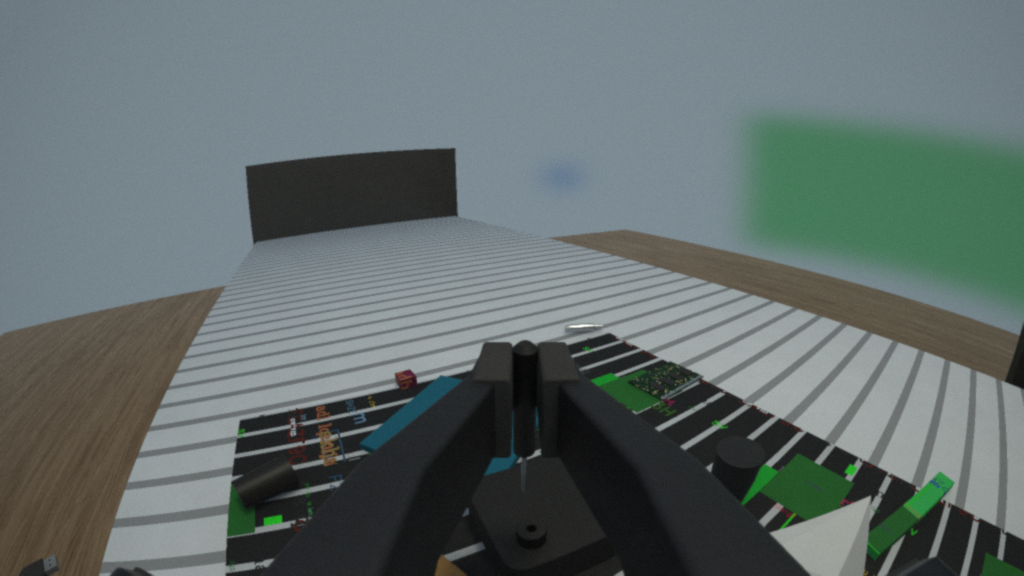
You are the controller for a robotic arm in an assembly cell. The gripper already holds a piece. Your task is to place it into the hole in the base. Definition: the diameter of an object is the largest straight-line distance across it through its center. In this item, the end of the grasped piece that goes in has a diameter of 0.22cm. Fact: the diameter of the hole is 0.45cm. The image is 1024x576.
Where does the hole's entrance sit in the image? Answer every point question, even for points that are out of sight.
(531, 527)

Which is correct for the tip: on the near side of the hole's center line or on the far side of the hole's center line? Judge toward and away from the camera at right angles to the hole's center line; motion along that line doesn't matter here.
Near side

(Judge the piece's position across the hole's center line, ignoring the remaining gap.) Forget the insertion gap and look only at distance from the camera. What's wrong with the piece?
Too close to the camera.

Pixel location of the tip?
(523, 494)

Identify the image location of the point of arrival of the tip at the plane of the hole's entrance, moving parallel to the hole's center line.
(524, 532)

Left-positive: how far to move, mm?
-3 mm

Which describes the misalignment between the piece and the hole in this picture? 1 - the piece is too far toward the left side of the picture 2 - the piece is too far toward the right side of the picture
1

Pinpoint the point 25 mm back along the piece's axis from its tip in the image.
(524, 453)

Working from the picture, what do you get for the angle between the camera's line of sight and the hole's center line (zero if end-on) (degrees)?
40 degrees

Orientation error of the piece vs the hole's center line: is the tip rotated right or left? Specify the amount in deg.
Left, 1 degree

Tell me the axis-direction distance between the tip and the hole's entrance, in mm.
27 mm

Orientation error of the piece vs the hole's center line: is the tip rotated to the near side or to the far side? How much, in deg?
Far side, 5 degrees

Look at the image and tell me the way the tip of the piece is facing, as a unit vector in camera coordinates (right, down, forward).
[0.00, 0.93, 0.36]

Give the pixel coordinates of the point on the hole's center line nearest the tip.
(531, 489)
